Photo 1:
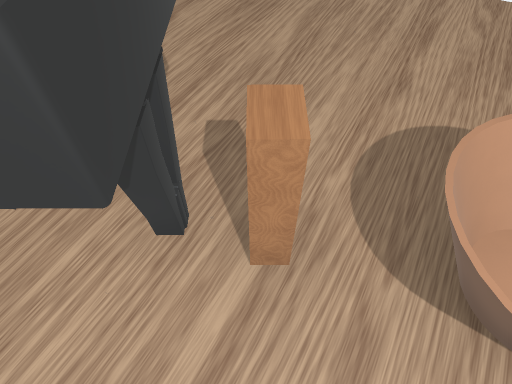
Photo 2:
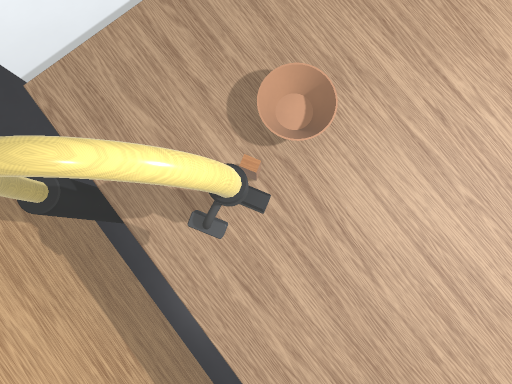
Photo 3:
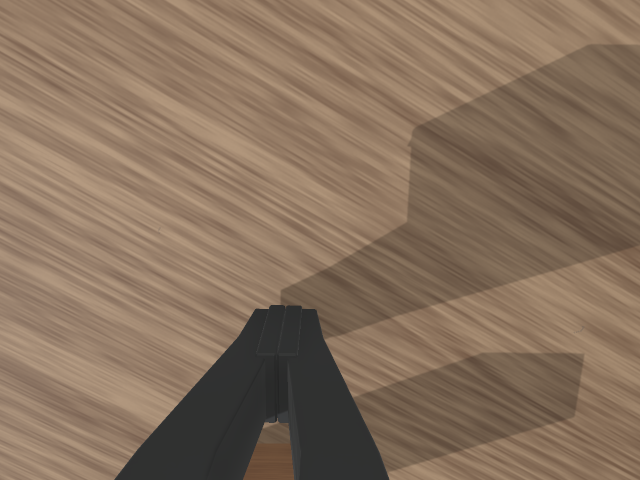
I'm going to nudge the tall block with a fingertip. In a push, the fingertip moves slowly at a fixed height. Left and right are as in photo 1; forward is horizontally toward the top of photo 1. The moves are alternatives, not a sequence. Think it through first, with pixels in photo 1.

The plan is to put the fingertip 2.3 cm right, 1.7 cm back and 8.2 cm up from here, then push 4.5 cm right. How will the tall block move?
Center of mass: (271, 190)
Path: (182, 148) to (292, 147)
The push is 9.1 cm up, and the edge of the base is 1.3 cm past the center of mass.
Tipping takes table friction over about 0.1, and most tables have more.
Answer: It starts to tip over.

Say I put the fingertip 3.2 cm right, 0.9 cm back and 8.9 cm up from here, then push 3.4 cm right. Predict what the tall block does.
Center of mass: (271, 190)
Path: (204, 120) to (288, 120)
The push is 9.8 cm up, and the edge of the base is 1.2 cm past the center of mass.
Tipping takes table friction over about 0.1, and most tables have more.
Answer: It starts to tip over.

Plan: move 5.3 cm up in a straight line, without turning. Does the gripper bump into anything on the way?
Path of the gripper's tip: (172, 221) to (151, 164)
Height above the table: 0.9 cm to 6.2 cm
Nothing is in the way.
Answer: No.
